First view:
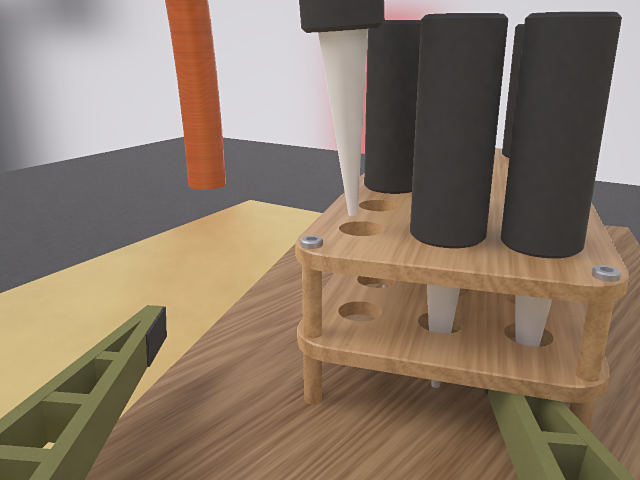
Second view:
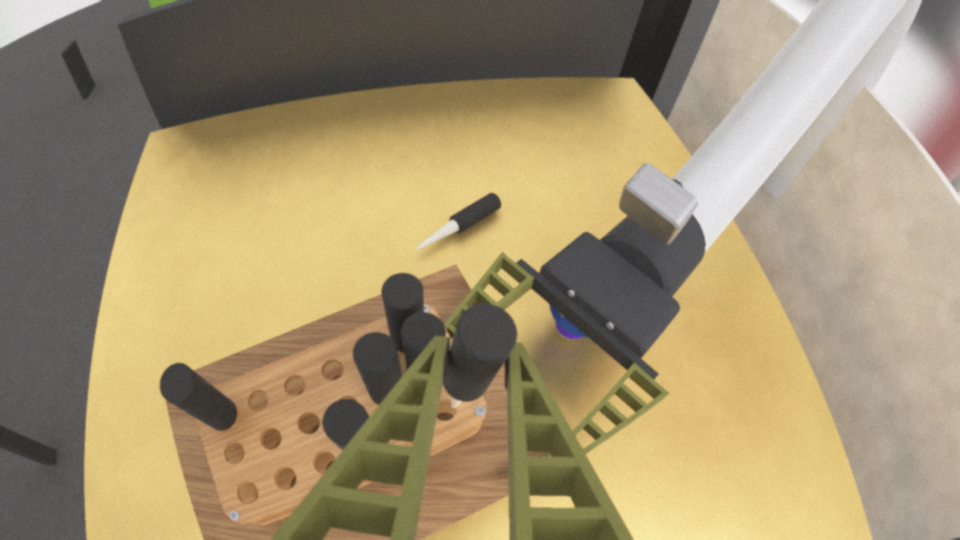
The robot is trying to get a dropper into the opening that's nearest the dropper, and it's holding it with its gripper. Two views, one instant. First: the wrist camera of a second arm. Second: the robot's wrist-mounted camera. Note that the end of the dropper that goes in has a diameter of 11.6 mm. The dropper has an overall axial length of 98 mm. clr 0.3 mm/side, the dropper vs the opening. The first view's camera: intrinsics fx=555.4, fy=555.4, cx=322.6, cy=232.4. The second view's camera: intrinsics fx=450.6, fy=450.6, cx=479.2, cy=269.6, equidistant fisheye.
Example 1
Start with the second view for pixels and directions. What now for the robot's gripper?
Swing the dropper's top 4.0° to the left, pivoting on its bottom. Move the dropper 4.4 mm to the left and 1.2 mm toward the viewer. Then slide it straight in.
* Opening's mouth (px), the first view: (361, 228)
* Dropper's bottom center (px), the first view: (353, 214)
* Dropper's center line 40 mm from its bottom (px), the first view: (344, 52)
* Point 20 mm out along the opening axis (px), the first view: (363, 154)
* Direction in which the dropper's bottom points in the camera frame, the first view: [0.07, 0.93, 0.36]
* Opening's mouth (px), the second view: (444, 409)
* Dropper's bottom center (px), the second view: (453, 405)
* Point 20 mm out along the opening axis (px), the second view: (445, 398)
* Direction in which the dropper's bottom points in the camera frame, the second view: [-0.16, 0.51, 0.84]
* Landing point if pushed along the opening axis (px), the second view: (453, 408)
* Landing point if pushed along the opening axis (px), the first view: (352, 233)
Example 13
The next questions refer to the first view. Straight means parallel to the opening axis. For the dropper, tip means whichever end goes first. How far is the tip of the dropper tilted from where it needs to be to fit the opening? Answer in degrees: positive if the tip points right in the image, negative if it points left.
+3.9°
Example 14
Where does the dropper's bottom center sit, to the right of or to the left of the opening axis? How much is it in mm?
Left, 2.3 mm
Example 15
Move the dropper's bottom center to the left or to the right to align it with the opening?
Right
